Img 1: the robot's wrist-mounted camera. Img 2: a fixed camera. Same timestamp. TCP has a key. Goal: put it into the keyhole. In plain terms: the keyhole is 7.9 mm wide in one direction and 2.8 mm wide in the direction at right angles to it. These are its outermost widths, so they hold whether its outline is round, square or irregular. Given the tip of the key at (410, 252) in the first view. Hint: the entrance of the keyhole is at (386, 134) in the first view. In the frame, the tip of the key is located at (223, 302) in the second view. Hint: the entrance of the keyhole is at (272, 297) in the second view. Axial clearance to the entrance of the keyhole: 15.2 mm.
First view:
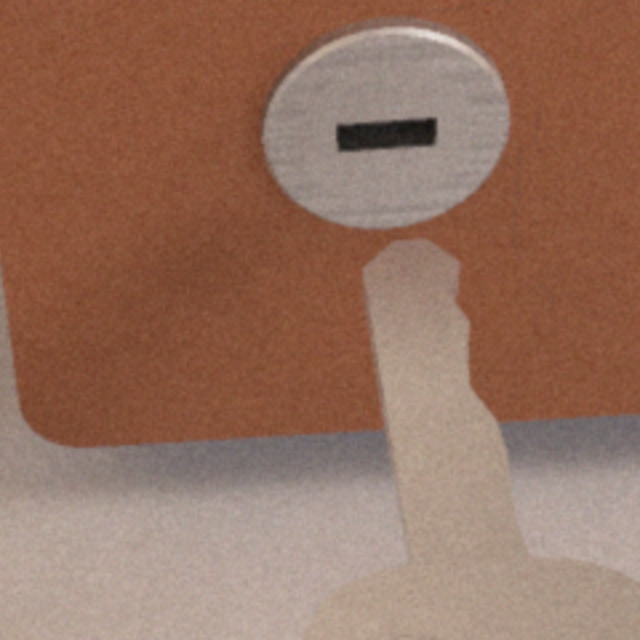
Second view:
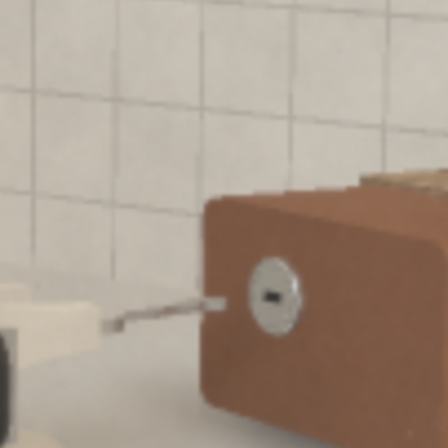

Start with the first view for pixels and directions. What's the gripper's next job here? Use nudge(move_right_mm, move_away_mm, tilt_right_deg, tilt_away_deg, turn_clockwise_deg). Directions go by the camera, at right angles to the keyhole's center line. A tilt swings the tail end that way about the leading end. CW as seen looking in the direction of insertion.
nudge(0.0, 0.0, 0, 0, 0)
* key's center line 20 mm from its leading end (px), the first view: (446, 437)
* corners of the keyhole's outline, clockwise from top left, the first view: (336, 124), (437, 116), (436, 145), (336, 152)
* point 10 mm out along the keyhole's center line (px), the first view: (401, 210)
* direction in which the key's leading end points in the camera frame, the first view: [0.02, -0.63, 0.78]
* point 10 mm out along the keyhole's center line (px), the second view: (240, 300)
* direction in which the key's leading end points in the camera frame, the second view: [0.70, -0.10, 0.71]
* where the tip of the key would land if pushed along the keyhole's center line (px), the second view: (272, 296)
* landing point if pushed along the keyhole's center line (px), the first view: (386, 134)
